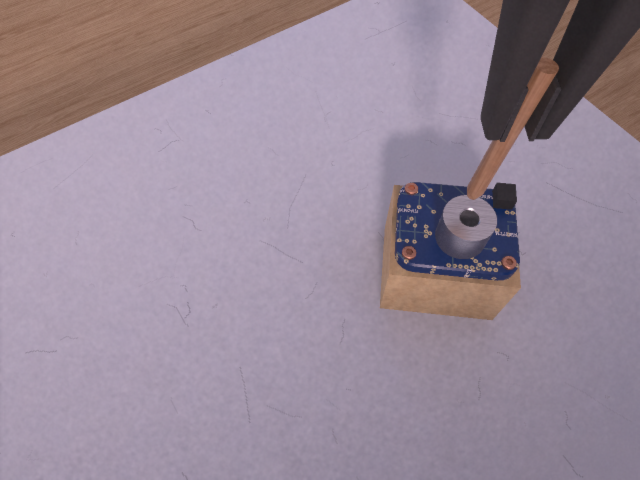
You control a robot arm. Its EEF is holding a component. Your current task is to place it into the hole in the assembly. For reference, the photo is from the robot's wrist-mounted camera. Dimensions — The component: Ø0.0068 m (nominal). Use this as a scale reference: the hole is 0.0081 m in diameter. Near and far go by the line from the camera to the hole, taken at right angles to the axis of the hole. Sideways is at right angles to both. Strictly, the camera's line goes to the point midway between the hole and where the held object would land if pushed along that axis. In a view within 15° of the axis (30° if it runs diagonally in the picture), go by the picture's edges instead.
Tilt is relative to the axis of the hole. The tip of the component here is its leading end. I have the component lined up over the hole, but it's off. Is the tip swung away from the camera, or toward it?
Toward the camera.

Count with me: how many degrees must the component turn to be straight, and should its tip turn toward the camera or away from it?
3 degrees, away from the camera.

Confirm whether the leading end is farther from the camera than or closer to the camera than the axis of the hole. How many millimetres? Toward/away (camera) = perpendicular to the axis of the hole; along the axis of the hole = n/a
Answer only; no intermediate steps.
Farther, 2 mm

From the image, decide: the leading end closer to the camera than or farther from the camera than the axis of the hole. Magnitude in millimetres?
Farther, 2 mm

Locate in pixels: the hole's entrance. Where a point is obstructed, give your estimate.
(470, 217)

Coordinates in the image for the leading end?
(472, 195)

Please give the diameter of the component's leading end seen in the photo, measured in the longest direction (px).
11 px

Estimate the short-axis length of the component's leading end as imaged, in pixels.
8 px

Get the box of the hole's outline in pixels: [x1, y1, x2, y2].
[460, 209, 479, 225]

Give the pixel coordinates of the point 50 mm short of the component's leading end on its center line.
(525, 102)

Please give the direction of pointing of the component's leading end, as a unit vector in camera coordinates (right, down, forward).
[-0.06, 0.49, 0.87]

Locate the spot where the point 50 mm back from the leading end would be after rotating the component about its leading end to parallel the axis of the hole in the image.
(514, 105)

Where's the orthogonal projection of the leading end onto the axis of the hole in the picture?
(478, 201)

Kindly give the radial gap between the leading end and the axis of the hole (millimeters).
3 mm
